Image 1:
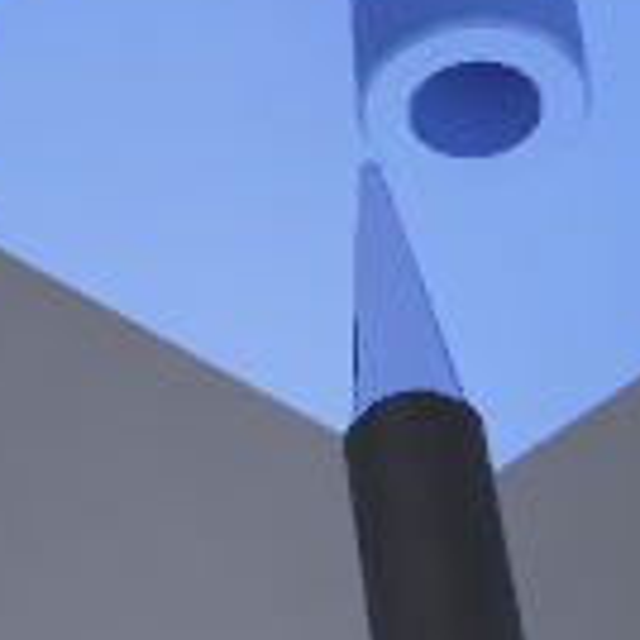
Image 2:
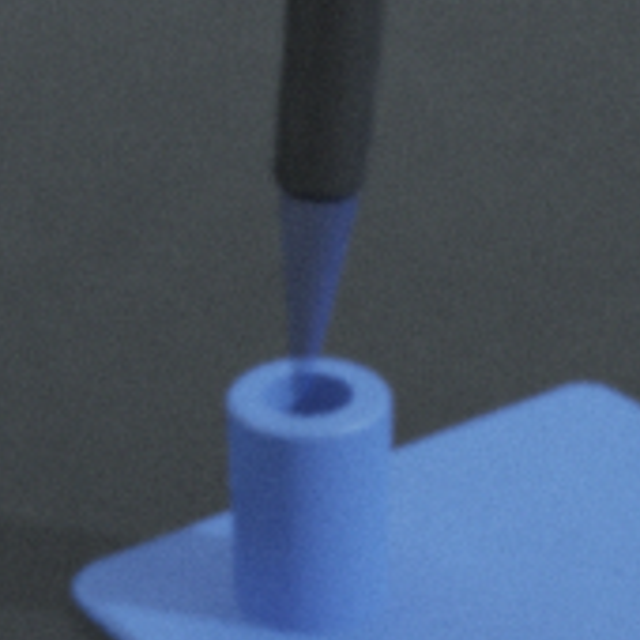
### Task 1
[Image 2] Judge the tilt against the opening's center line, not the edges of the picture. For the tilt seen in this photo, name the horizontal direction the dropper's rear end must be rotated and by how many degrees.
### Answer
Left, 6°
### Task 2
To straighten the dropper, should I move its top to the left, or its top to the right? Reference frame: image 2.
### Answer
Top to the left
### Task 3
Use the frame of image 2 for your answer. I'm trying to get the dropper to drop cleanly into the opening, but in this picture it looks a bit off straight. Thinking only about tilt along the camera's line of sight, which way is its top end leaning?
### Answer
Away from the camera
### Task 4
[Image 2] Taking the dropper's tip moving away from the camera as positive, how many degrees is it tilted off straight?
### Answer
-3°
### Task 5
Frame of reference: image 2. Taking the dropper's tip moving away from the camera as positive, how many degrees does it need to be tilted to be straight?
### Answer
3°
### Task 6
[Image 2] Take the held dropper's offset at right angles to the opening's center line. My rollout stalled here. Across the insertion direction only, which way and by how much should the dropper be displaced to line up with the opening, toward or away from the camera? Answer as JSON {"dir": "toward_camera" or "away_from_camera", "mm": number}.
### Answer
{"dir": "away_from_camera", "mm": 6.2}
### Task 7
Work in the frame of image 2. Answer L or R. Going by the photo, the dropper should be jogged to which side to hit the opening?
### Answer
R
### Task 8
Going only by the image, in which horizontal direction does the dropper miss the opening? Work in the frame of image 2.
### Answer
Leftward
